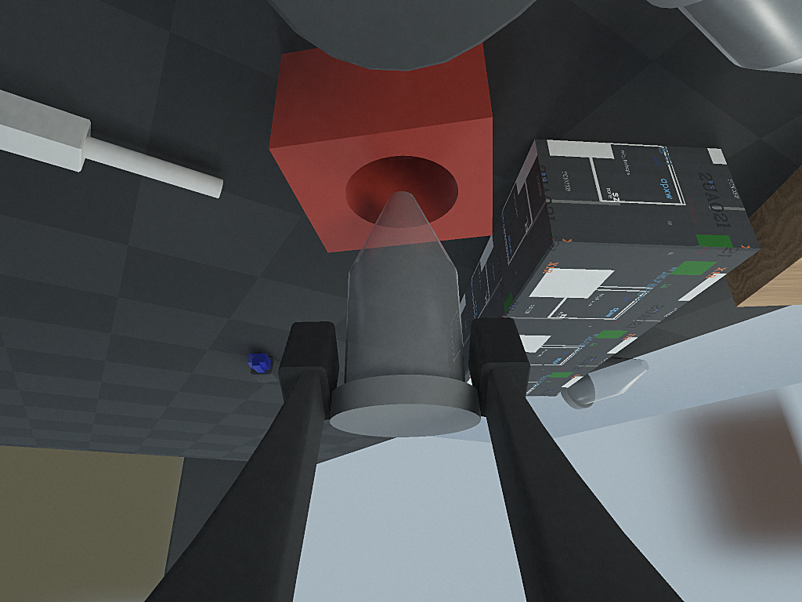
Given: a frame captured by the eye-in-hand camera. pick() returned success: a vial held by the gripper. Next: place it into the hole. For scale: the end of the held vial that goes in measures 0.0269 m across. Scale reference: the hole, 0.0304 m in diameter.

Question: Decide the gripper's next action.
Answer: It's lined up and straight, so guide it straight in.
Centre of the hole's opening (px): (401, 195)
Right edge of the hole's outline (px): (458, 194)
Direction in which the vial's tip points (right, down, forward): [-0.01, -0.90, 0.44]
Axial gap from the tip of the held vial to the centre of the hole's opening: 1 mm
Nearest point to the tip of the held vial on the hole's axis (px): (401, 199)
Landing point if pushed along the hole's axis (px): (401, 195)
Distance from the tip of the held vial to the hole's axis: 0 mm
